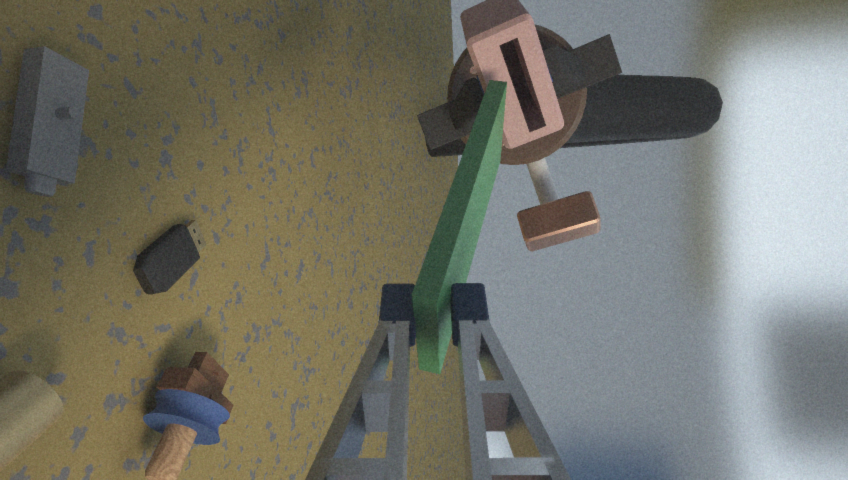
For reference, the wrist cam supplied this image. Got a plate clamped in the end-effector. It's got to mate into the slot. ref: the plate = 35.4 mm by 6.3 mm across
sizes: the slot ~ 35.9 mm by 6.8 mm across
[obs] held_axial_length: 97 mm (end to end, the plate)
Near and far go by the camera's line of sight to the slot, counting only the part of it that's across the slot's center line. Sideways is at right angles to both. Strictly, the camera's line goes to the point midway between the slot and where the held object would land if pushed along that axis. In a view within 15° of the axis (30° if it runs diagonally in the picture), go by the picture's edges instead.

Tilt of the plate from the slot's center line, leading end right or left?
right

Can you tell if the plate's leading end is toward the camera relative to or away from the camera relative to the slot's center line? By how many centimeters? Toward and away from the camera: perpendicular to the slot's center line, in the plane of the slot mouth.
0.67 cm away

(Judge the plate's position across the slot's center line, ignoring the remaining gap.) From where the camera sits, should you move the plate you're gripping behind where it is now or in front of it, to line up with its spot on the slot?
In front

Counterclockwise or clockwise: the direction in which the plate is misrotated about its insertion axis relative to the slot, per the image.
clockwise

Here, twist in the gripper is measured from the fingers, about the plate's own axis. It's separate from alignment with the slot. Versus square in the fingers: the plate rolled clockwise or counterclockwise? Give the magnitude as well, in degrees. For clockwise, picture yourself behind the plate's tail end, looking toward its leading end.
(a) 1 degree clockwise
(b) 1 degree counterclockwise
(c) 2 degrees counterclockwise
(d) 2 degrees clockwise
c

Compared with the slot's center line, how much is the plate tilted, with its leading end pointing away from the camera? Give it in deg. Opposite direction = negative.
-7

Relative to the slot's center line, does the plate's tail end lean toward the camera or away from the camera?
away
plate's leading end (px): [495, 122]
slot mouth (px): [523, 87]
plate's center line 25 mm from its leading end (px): [482, 163]
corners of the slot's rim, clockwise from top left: [499, 45], [517, 37], [546, 125], [529, 132]
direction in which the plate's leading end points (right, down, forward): [0.27, -0.72, 0.64]
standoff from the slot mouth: 0.50 cm
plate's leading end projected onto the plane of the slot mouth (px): [494, 117]
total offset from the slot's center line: 1.56 cm
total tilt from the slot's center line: 20 degrees
